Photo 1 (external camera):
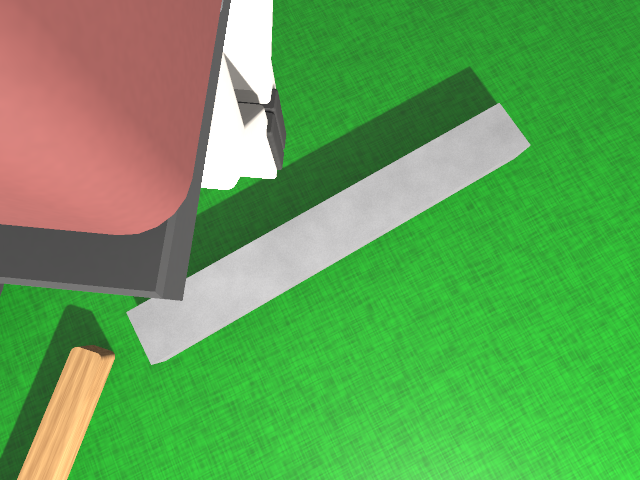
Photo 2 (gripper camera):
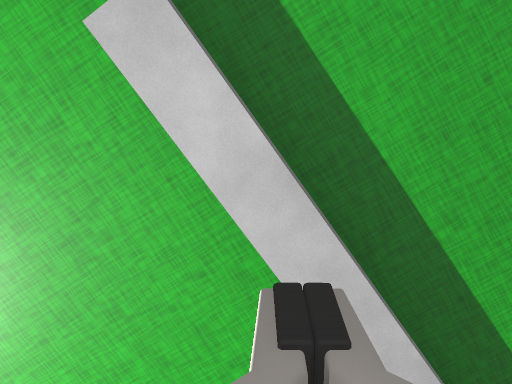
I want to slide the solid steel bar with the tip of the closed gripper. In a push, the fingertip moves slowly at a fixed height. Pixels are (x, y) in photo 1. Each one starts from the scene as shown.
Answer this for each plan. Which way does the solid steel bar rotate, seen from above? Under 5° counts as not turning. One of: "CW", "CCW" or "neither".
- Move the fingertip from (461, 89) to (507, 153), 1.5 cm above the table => CW
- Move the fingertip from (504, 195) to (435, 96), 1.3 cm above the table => CCW
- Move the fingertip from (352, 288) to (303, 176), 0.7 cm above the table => CW
